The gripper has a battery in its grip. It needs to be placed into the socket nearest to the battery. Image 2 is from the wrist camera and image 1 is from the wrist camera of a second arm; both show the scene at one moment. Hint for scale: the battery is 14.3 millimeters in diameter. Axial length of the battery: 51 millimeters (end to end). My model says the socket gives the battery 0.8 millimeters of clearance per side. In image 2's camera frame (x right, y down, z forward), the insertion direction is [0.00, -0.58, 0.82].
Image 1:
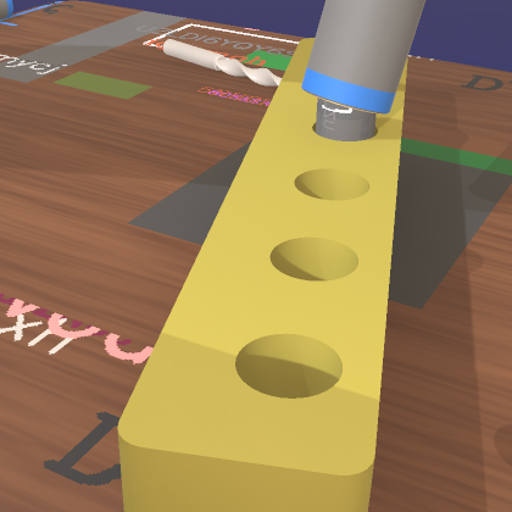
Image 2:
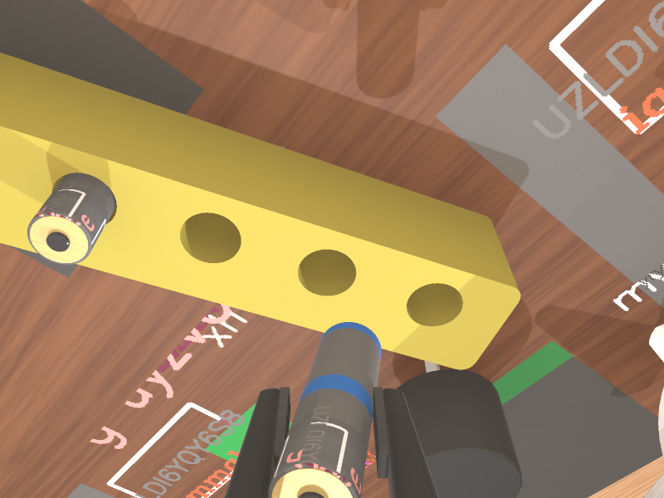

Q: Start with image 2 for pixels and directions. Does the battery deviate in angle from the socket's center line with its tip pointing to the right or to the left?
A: right
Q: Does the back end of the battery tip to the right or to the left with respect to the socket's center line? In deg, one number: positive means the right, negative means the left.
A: -8
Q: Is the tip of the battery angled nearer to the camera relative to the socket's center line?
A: no
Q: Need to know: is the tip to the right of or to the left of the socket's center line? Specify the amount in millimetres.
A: right, 5.6 mm
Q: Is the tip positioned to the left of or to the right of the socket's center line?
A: right
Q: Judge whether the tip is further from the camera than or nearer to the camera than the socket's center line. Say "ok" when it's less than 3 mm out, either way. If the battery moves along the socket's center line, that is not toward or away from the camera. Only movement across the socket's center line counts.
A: ok
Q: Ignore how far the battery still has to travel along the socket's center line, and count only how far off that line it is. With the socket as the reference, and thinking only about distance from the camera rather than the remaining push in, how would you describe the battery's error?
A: Closer to the camera than the target
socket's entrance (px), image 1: (314, 258)
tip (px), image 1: (344, 101)
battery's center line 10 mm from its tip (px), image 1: (364, 37)
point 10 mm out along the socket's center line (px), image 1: (317, 208)
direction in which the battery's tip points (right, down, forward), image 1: [-0.26, 0.91, 0.33]
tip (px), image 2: (350, 349)
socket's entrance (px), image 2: (327, 273)
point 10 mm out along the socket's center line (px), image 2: (326, 296)
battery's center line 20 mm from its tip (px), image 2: (338, 397)
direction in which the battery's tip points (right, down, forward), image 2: [0.15, -0.33, 0.93]
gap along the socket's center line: 31.1 mm
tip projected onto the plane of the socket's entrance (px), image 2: (347, 268)
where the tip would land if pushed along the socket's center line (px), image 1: (330, 273)
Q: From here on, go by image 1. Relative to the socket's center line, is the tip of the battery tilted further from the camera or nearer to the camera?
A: nearer
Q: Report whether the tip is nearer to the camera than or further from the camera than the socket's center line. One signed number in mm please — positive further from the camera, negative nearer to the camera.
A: -4.9
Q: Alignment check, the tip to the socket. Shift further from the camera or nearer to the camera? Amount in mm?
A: further, 4.9 mm
